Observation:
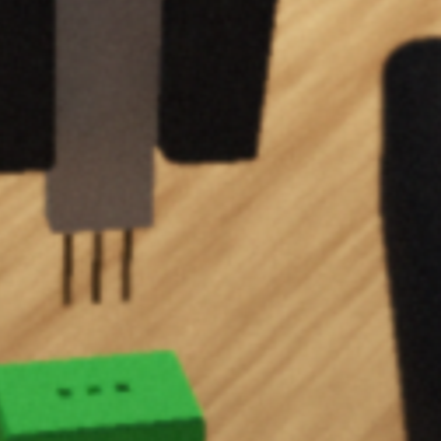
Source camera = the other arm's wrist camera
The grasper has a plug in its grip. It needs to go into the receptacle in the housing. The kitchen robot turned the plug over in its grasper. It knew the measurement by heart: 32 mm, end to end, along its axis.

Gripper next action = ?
It's lined up and straight, so guide it straight in.
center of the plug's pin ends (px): (96, 302)
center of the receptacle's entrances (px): (93, 390)
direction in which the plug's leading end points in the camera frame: [-0.05, 0.90, 0.44]
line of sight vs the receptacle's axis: 58°
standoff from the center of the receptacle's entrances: 9 mm
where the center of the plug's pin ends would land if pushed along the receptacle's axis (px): (93, 389)
